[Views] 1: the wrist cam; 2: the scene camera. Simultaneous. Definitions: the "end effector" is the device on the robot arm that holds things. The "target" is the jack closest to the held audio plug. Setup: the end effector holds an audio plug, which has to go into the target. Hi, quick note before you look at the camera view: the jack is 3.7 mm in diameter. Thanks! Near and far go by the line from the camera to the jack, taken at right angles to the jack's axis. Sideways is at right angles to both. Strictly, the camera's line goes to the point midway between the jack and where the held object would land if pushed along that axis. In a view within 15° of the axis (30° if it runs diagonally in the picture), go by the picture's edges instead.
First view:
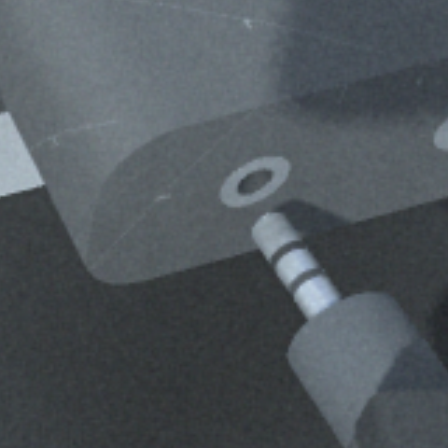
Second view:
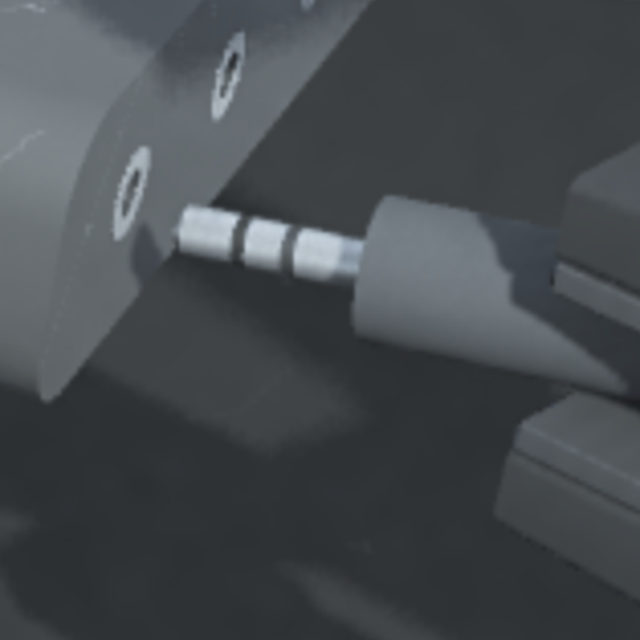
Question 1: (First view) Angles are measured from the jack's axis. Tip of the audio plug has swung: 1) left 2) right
1

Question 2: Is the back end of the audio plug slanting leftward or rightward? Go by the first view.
It slants rightward.

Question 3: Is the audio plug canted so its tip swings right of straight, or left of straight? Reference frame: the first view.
Left

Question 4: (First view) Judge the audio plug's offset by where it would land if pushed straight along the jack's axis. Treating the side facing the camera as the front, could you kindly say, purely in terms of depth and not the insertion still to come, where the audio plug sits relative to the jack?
Behind it

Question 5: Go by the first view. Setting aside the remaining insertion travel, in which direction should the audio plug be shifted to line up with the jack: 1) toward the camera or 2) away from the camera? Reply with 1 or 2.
1

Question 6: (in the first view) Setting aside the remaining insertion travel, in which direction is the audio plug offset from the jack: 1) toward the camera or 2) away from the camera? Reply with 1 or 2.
2

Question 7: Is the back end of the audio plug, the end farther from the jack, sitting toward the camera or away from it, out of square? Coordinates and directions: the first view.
Toward the camera

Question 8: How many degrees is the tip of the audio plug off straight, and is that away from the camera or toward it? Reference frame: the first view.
5°, away from the camera

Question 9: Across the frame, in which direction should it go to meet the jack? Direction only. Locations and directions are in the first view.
right

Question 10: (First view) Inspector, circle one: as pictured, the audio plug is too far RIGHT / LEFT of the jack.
Left
